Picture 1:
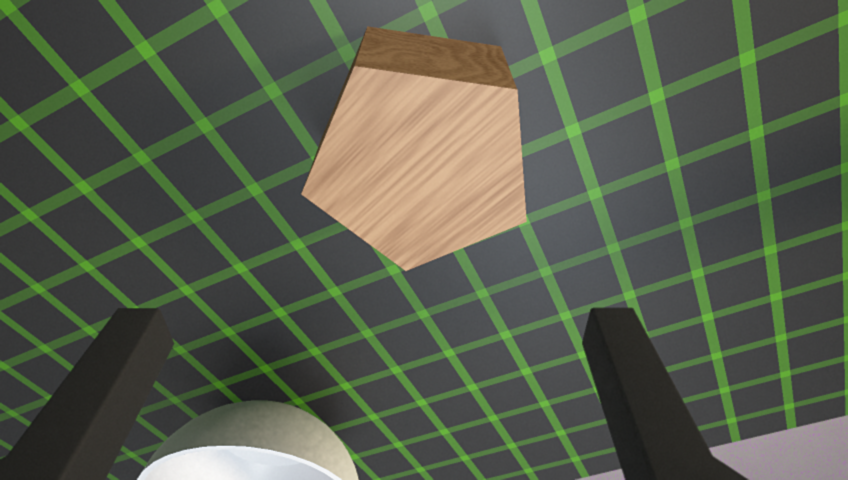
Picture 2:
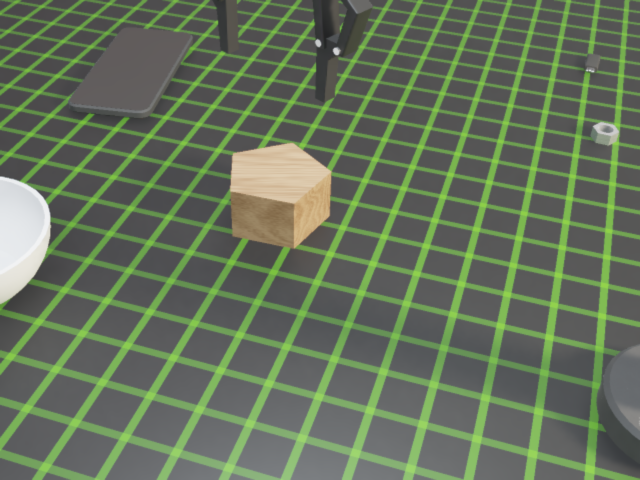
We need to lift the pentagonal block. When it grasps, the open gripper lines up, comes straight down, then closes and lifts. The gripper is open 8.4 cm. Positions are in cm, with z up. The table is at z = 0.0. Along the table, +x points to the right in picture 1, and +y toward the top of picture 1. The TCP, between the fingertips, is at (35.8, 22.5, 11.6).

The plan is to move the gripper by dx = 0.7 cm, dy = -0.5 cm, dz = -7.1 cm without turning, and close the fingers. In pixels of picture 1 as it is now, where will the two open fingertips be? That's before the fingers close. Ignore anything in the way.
(281, 174) and (548, 173)

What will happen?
The fingers miss it, and close on air.
